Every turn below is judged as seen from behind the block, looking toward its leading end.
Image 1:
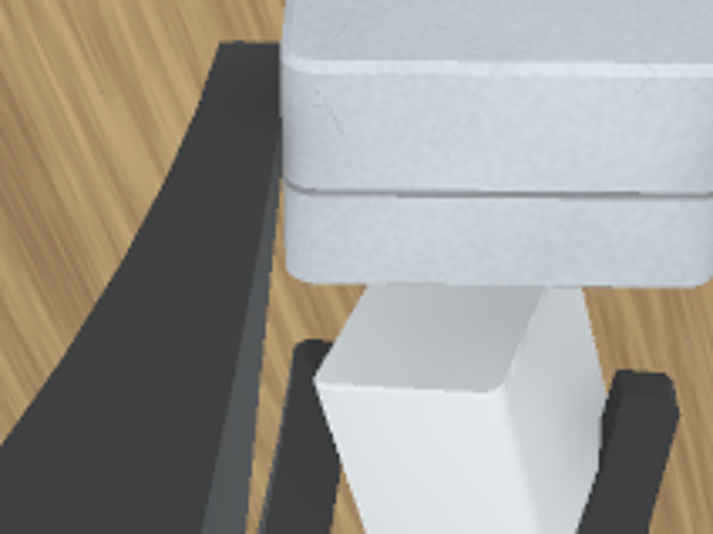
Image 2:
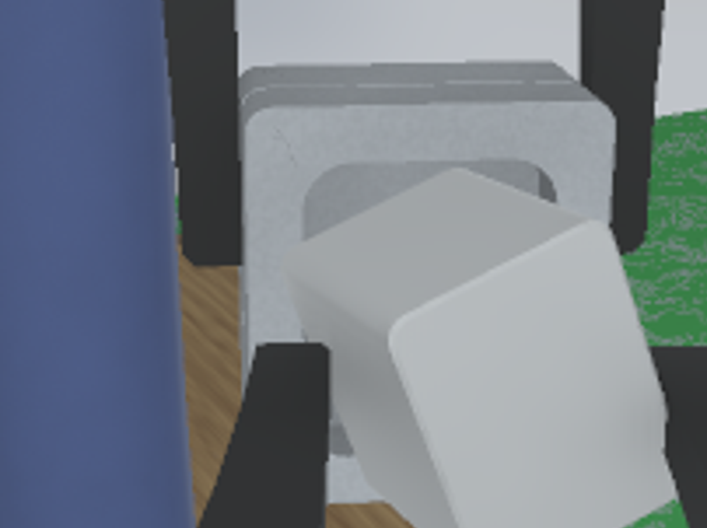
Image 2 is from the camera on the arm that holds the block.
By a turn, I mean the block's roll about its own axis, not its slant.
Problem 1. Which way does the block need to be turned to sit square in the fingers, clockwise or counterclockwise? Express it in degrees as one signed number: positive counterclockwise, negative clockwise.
-22
